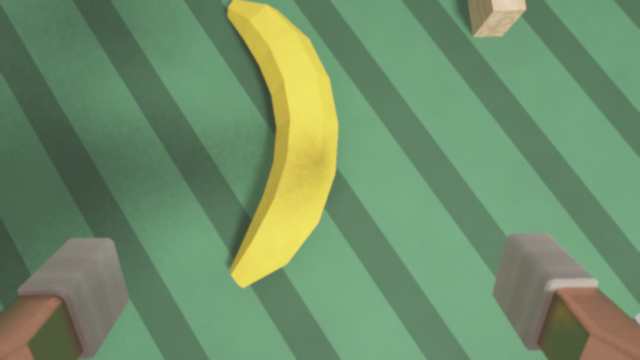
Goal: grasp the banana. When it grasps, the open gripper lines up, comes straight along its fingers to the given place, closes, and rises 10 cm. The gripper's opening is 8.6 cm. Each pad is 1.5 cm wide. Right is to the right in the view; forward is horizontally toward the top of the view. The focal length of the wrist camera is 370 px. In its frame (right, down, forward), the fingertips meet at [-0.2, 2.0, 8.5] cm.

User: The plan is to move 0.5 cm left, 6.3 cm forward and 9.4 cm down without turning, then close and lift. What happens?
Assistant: It's held firmly, and lifts cleanly.

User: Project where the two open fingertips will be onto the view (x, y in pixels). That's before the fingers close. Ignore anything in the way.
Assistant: [217, 131] and [386, 130]
